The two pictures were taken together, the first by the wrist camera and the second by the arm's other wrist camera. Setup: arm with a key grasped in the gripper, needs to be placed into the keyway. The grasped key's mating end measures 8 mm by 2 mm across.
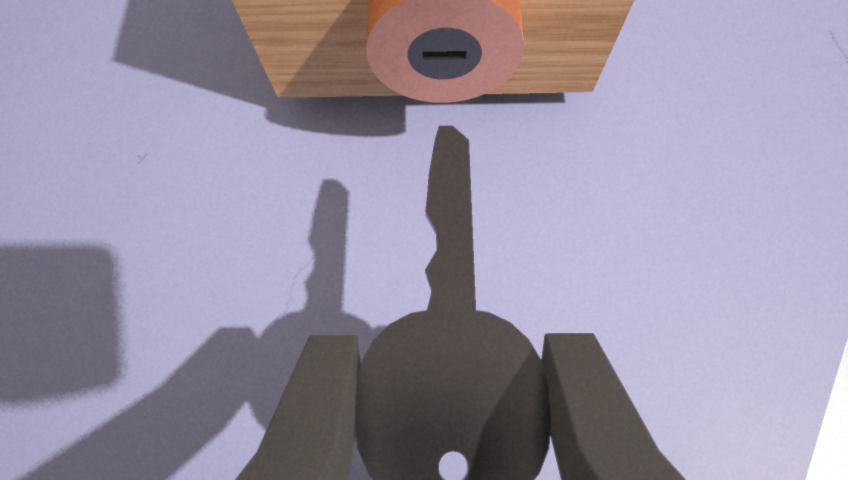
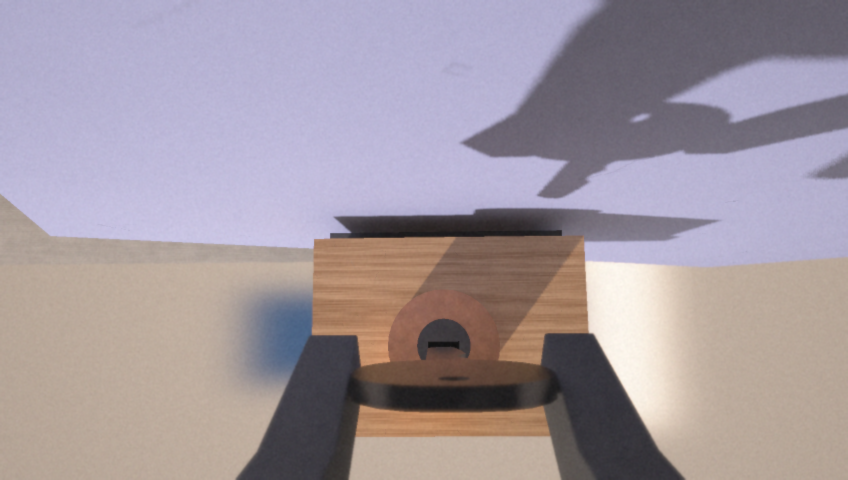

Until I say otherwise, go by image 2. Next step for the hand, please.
It's lined up and straight, so push it straight in.
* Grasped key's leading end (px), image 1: [445, 128]
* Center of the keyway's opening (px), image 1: [444, 55]
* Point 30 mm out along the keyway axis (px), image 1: [447, 200]
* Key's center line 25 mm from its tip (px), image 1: [448, 263]
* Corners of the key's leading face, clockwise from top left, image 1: [438, 125], [452, 125], [452, 131], [438, 131]
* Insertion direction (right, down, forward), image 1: [0.00, -0.93, 0.36]
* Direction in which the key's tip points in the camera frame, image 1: [0.00, -0.93, 0.36]
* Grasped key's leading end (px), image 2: [445, 351]
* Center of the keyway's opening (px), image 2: [443, 345]
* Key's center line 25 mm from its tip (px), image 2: [448, 363]
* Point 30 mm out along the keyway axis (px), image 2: [446, 357]
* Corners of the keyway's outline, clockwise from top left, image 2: [428, 341], [459, 341], [459, 349], [428, 350]
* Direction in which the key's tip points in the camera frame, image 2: [0.02, 0.13, 0.99]
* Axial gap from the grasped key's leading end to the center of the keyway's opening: 16.0 mm
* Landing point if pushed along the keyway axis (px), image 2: [444, 345]
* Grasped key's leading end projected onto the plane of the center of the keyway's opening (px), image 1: [443, 55]
